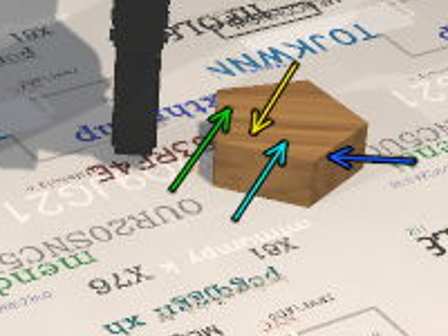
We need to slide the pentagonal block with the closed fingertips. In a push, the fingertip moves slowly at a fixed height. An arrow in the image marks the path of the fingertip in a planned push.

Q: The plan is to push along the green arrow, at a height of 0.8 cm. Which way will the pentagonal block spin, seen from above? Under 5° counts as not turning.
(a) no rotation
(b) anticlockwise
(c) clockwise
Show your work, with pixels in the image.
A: The push goes from (172, 189) to (228, 110).
In the image, it goes mostly up.
The center of mass is at (282, 141).
The push's line passes left of the center of mass.
Pushing up, left of the center of mass, turns it clockwise.
Answer: c
